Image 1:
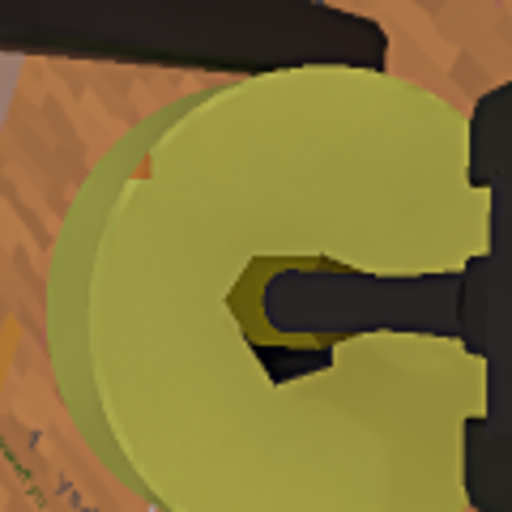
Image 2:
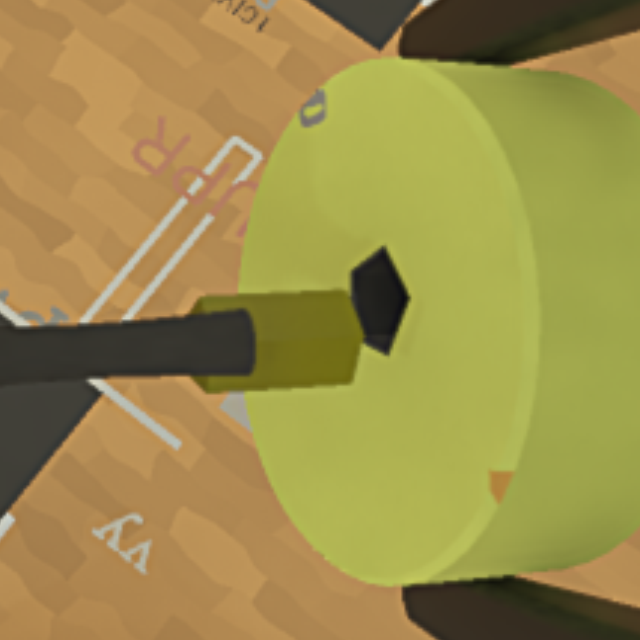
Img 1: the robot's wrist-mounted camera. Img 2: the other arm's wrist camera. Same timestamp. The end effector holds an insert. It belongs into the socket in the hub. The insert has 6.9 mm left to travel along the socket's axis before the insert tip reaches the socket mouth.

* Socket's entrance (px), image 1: [292, 333]
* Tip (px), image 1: [262, 300]
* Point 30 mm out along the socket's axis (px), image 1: [439, 358]
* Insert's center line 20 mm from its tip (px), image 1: [388, 303]
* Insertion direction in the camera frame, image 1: [-0.23, -0.04, 0.97]
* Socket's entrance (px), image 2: [376, 301]
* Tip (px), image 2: [344, 337]
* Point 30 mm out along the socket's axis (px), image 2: [47, 302]
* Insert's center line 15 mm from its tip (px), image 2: [164, 347]
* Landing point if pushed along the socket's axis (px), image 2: [416, 336]
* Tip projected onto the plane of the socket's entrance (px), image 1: [235, 297]
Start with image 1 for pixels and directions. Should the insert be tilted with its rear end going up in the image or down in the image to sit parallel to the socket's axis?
Down
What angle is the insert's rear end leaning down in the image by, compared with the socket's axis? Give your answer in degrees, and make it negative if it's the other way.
-3
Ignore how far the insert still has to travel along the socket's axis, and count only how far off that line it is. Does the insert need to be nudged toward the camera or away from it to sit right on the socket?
Away from it
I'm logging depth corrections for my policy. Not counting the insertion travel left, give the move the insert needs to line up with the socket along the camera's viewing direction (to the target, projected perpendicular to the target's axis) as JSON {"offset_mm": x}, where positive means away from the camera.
{"offset_mm": 6.0}
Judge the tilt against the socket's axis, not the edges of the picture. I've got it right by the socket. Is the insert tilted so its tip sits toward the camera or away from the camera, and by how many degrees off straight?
Tip toward the camera, 8°
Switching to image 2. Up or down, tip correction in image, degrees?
Down 2°
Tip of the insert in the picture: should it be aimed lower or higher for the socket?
lower
